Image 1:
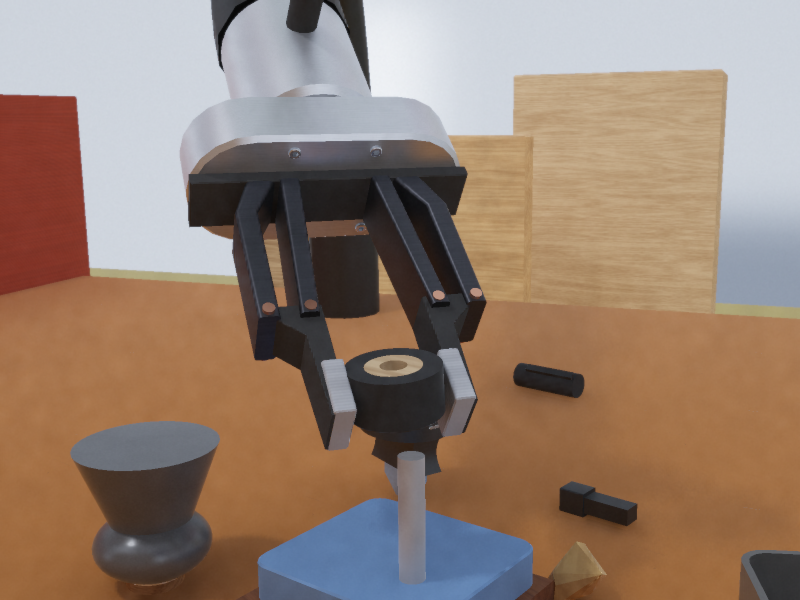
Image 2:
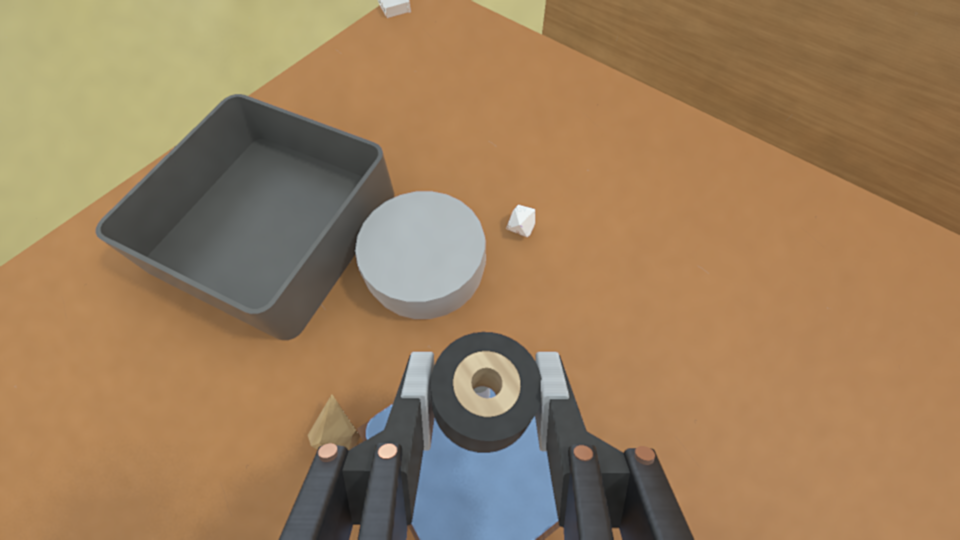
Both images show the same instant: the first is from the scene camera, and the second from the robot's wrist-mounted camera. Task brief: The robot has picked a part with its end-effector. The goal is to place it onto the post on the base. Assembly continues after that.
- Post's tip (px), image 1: (411, 455)
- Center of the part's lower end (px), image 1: (396, 412)
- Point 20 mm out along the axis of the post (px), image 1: (410, 399)
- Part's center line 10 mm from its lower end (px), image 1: (394, 386)
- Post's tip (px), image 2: (477, 380)
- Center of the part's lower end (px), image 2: (482, 400)
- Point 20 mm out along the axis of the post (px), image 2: (476, 365)
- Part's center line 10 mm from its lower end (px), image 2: (484, 390)
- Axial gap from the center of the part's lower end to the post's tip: 12.5 mm
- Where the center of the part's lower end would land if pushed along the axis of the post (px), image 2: (482, 407)
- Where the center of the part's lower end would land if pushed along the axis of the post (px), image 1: (396, 446)
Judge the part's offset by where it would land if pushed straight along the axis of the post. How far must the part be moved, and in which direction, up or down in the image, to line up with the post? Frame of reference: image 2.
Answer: 10.0 mm up
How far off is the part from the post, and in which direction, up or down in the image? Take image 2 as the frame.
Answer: 10.0 mm down
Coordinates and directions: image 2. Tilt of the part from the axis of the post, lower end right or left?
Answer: Left
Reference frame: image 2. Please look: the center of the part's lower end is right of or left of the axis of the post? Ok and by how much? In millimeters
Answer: 1.8 mm right
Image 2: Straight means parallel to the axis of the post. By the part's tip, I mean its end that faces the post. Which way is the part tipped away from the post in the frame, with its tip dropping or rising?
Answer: dropping
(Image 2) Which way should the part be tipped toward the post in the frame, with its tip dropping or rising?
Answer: rising
